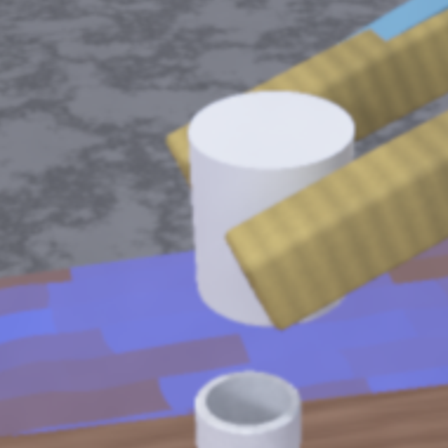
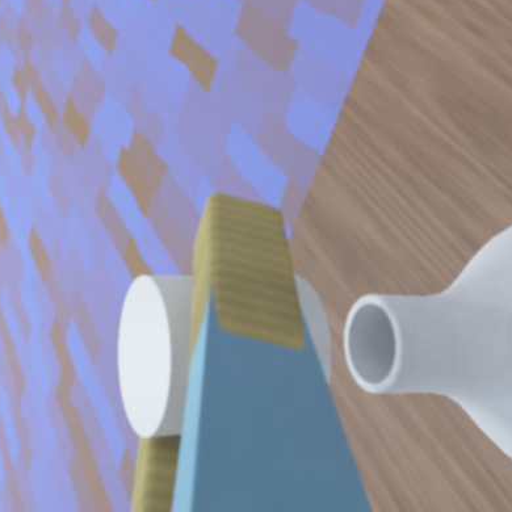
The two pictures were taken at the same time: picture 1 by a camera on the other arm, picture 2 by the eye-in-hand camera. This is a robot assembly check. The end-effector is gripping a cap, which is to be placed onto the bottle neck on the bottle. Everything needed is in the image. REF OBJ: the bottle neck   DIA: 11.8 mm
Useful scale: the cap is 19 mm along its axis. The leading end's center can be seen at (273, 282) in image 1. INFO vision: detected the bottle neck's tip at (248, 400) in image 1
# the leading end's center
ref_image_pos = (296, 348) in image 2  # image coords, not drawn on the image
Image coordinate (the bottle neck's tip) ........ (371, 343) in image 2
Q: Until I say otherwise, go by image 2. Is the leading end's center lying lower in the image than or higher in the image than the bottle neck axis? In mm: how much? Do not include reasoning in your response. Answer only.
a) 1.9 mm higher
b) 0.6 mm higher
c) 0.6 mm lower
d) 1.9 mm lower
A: c
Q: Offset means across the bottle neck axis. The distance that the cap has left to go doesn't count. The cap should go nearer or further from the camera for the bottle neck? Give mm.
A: Further, 3.8 mm.
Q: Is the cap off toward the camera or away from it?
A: toward
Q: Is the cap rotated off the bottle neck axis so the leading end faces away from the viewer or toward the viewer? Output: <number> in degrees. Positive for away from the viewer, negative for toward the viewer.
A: -5
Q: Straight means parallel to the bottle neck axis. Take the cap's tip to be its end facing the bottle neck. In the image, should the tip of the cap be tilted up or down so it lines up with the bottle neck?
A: down
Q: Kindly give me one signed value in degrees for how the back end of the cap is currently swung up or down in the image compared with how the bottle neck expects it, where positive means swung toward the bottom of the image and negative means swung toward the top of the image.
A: +2°
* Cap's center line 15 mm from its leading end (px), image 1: (271, 160)
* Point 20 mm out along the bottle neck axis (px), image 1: (246, 241)
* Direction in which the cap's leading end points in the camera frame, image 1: [-0.04, 0.76, 0.65]
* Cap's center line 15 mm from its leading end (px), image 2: (175, 353)
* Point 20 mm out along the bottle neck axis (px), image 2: (232, 341)
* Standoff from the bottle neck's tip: 13.6 mm
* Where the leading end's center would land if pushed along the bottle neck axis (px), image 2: (390, 348)
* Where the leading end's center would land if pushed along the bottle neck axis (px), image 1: (273, 386)
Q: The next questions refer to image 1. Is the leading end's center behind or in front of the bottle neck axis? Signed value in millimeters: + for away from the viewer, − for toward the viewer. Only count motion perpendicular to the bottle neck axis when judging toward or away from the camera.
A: 2.5
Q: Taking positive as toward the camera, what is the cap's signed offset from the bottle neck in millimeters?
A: -2.5 mm
